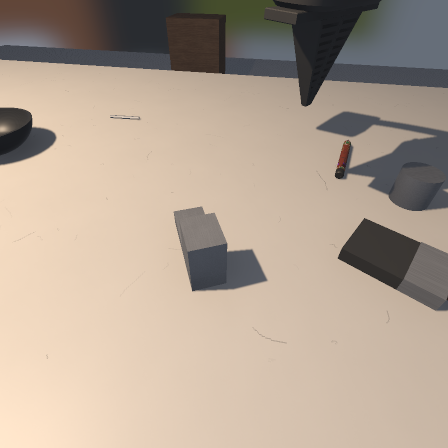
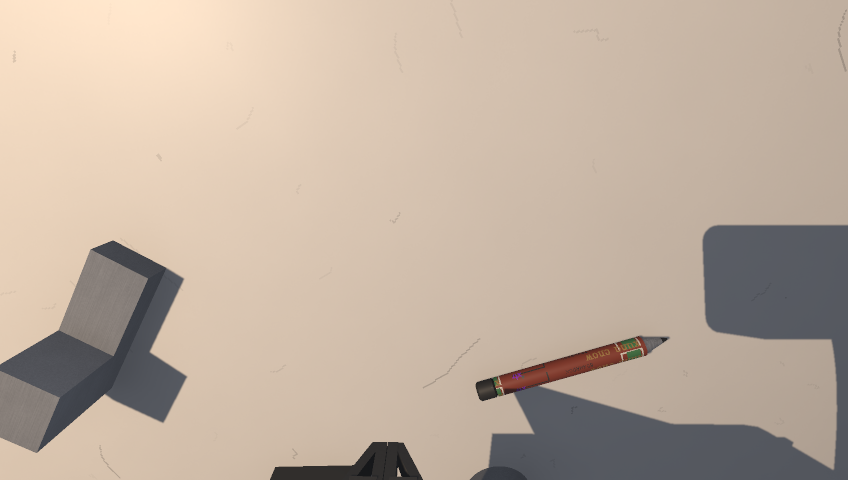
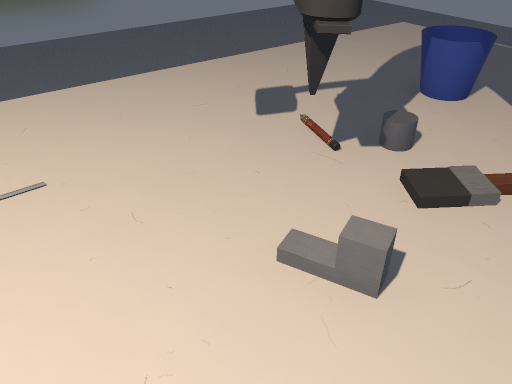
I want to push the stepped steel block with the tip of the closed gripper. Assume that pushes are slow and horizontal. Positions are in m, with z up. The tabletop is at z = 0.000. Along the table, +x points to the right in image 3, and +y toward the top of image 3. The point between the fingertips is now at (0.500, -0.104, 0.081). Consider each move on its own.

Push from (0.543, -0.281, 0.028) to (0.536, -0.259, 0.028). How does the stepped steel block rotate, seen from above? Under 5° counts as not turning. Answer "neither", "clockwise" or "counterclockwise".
counterclockwise

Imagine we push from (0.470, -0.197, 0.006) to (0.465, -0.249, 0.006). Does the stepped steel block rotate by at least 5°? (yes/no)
yes

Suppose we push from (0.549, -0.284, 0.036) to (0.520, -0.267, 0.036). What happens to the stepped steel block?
It slides, and turns clockwise by about 10° (seen from above).

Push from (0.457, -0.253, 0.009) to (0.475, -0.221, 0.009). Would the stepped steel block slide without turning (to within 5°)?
No
